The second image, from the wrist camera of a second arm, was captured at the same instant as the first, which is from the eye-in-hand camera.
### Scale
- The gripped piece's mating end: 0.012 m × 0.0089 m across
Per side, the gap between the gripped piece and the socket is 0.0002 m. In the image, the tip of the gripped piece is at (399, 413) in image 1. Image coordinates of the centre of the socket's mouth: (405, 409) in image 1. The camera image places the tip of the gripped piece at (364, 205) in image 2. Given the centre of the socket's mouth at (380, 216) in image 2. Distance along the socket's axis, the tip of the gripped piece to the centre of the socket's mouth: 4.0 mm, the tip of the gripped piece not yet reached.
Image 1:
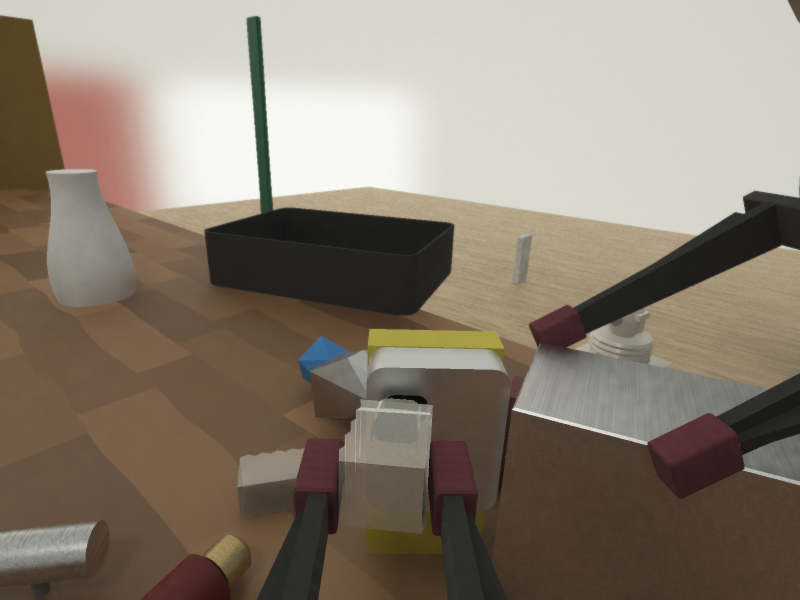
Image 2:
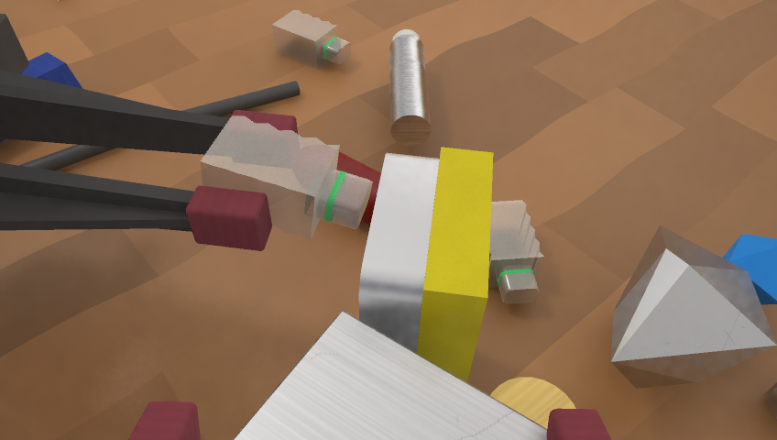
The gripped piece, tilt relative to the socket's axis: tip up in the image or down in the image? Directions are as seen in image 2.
down

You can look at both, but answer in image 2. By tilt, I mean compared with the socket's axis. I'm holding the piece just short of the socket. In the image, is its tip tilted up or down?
Down

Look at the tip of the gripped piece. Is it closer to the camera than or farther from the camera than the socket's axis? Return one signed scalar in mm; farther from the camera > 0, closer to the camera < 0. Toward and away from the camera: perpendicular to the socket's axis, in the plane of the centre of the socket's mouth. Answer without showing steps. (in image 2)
0.3

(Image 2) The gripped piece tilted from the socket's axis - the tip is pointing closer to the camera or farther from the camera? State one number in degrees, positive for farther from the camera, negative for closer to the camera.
1
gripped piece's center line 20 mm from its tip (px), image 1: (390, 451)
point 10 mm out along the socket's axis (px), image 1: (406, 430)
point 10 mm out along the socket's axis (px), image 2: (339, 211)
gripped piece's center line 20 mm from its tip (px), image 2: (286, 180)
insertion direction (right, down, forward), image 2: [0.99, 0.12, -0.08]
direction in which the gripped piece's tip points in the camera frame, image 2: [0.95, 0.29, -0.05]
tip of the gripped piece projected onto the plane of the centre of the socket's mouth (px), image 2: (381, 207)
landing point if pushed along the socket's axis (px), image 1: (399, 405)

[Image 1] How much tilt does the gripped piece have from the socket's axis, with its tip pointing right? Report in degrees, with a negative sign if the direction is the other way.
6
